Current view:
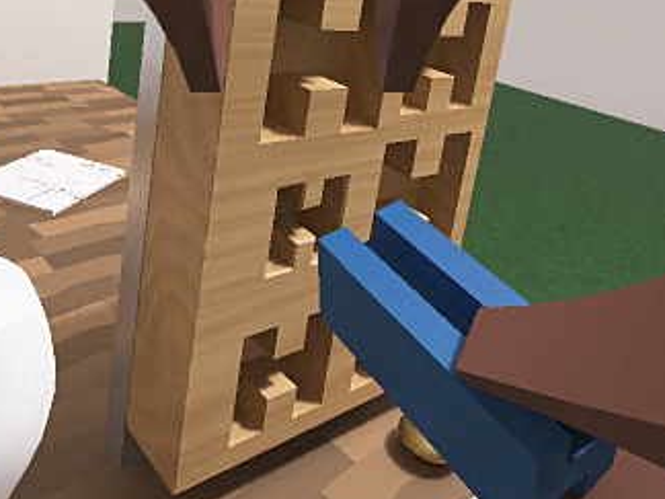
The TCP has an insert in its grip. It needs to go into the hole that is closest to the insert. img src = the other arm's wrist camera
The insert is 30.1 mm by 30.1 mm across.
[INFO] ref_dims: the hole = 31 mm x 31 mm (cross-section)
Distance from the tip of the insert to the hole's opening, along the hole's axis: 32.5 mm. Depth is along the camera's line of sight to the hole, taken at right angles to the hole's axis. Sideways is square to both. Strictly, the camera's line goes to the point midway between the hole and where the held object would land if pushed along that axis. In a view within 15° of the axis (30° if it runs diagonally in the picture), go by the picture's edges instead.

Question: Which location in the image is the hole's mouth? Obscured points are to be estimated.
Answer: (309, 224)
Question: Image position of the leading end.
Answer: (360, 258)
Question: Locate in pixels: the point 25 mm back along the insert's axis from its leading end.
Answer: (415, 311)
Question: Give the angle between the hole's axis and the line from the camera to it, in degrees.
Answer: 49
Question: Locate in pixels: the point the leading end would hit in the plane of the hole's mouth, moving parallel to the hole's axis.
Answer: (293, 213)
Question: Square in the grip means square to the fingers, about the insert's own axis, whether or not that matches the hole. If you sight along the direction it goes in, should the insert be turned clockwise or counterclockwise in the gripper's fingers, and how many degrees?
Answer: Counterclockwise, 18 degrees
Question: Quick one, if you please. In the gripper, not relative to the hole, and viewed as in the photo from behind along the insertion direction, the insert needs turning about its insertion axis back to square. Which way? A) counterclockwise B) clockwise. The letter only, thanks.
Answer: A
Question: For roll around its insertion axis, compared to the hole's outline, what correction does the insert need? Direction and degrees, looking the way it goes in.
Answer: Clockwise 17°
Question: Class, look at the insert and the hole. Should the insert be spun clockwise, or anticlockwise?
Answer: clockwise
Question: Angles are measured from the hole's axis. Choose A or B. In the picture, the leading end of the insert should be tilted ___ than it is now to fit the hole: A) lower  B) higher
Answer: A
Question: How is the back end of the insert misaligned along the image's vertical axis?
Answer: Tilted down
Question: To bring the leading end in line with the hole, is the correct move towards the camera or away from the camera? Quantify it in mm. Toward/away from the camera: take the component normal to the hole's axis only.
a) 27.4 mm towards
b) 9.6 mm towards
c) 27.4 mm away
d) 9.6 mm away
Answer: d
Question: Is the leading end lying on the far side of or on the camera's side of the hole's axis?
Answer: Camera's side
